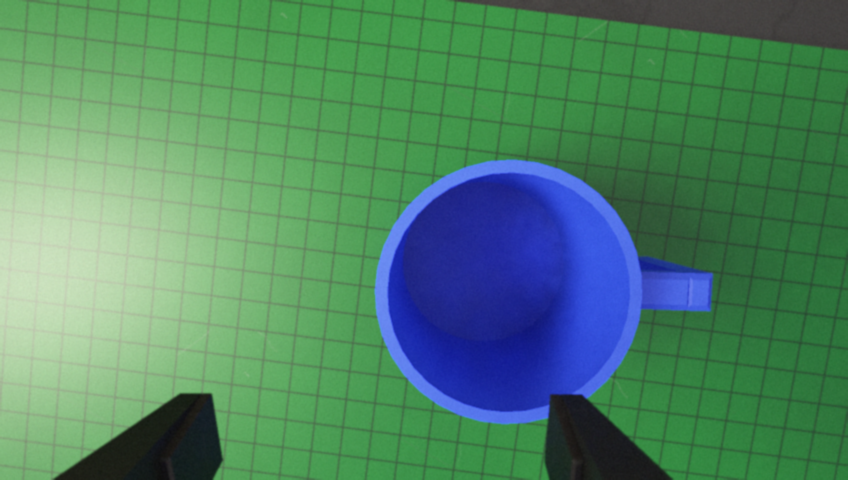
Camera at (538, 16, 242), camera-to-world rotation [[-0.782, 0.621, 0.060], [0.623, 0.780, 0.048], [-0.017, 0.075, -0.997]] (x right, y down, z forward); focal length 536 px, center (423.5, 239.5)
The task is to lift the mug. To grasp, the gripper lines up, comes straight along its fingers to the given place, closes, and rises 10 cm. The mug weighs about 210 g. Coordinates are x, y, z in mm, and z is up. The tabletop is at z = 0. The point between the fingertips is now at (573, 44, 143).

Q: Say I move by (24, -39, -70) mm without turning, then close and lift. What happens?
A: A finger hits the mug on the way in.

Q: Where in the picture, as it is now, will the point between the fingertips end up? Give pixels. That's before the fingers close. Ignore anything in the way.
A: (268, 288)

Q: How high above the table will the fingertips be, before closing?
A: 73 mm
